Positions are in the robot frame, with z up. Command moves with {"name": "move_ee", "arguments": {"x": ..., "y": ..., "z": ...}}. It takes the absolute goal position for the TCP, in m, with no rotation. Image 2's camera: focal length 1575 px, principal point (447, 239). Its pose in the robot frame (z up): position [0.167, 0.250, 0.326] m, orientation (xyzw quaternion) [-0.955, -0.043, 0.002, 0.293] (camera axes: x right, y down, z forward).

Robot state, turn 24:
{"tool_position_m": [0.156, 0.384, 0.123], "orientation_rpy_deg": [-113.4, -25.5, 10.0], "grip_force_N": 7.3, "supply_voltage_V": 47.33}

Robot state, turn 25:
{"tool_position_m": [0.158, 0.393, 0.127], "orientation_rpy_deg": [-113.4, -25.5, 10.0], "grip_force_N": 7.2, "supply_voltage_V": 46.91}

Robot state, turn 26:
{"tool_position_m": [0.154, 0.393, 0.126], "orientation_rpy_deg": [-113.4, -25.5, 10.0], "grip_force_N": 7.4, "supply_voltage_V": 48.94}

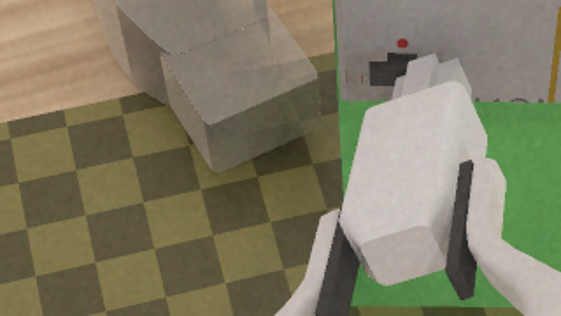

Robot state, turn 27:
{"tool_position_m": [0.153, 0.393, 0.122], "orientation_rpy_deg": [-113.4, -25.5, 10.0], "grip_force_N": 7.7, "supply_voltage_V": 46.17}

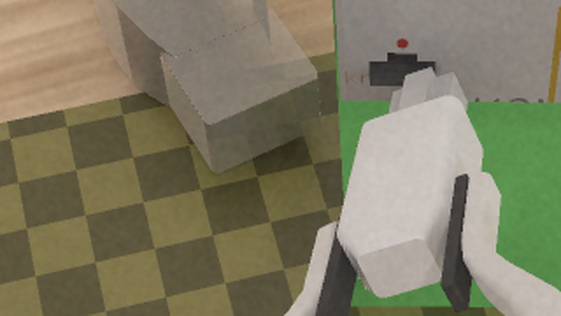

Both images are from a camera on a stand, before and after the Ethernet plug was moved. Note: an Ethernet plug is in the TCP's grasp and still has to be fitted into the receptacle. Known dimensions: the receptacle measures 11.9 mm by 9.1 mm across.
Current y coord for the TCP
0.393

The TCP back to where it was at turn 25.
{"name": "move_ee", "arguments": {"x": 0.158, "y": 0.393, "z": 0.127}}
